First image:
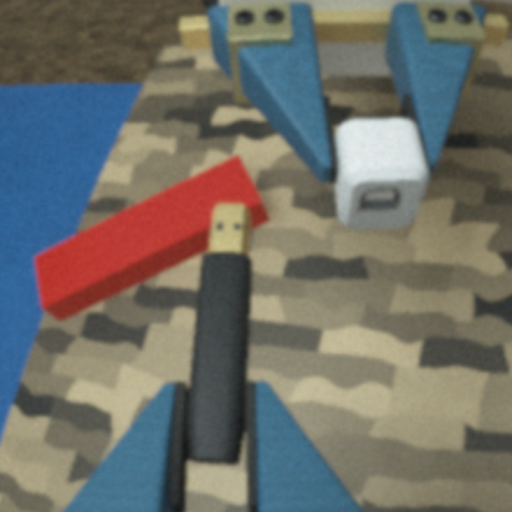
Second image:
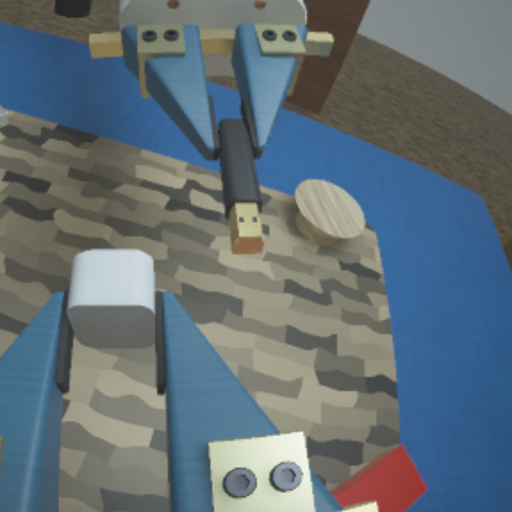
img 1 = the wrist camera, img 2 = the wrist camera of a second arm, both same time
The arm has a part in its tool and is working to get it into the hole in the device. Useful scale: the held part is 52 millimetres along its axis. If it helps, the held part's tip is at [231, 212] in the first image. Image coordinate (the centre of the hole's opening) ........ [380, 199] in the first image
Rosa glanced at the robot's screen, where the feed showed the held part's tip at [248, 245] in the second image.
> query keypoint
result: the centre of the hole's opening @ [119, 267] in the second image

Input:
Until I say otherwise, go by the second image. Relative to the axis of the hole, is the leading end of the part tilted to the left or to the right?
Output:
left
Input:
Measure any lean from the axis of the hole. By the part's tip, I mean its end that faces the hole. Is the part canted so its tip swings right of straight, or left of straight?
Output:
Left
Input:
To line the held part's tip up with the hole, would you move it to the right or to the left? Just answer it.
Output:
left
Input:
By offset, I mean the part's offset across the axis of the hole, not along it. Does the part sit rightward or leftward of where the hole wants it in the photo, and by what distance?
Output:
Rightward, 32.9 mm
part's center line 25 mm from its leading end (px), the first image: [223, 322]
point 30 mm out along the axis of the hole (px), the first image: [400, 324]
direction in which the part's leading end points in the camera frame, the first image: [0.03, -0.86, 0.51]
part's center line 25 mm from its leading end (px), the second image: [239, 179]
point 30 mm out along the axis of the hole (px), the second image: [123, 184]
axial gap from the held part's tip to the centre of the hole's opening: 3.7 mm
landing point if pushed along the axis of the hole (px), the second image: [251, 257]
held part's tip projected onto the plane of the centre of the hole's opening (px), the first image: [231, 198]
